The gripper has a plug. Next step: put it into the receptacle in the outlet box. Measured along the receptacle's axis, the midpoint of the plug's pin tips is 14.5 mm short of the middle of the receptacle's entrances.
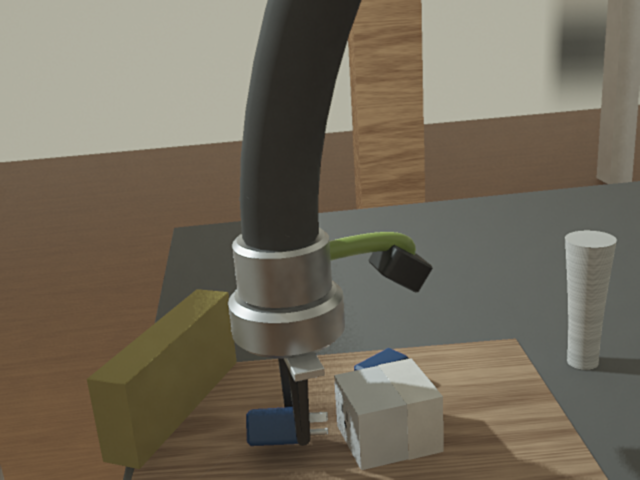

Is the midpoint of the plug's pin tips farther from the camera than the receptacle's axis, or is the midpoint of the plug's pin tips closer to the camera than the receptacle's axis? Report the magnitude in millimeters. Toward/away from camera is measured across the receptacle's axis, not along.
Unclear from this view: somewhere between 6.0 mm closer and 8.0 mm farther. I'd look again from closer, or from another side.
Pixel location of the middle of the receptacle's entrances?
[344, 418]
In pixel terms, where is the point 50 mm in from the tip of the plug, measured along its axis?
[262, 426]
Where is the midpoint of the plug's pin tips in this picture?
[327, 423]
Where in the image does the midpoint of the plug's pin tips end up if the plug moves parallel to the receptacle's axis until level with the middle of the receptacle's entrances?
[345, 419]
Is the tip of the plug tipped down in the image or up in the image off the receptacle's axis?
down
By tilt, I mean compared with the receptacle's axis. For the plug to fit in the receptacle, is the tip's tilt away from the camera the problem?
No
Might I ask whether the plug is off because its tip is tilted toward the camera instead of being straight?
Yes
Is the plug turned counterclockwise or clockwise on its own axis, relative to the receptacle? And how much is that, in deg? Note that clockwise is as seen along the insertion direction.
counterclockwise, 30°
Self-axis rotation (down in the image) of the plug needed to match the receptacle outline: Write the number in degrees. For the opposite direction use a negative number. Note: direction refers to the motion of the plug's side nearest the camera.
+30
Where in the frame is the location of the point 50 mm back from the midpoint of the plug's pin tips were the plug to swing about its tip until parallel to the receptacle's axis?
[263, 437]
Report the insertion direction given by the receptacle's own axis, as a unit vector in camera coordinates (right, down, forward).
[0.96, -0.15, 0.23]
